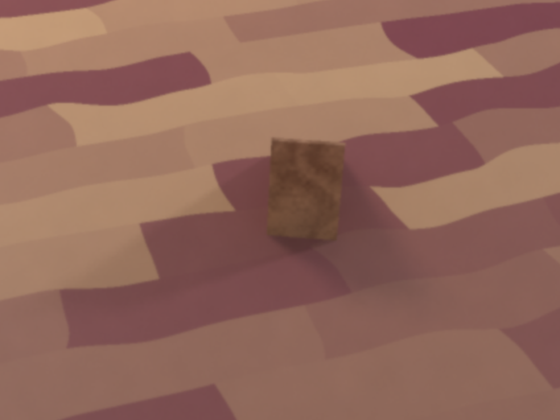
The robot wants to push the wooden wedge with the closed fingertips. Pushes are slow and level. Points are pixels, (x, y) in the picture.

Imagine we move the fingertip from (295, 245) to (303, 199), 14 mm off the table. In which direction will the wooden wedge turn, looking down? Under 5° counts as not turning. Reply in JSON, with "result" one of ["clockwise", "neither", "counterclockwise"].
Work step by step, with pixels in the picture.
In the picture, it goes mostly up.
The center of mass is at (306, 176).
The push's line passes through the center of mass.
Pushing up, through the center of mass, slides it with almost no turn.
Answer: {"result": "neither"}
